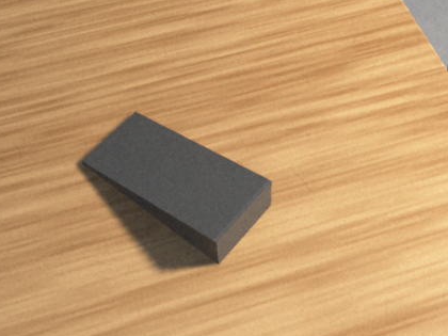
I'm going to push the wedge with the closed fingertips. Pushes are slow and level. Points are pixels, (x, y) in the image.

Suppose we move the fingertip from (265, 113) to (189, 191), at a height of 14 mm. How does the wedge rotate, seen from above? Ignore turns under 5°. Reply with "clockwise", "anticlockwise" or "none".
clockwise
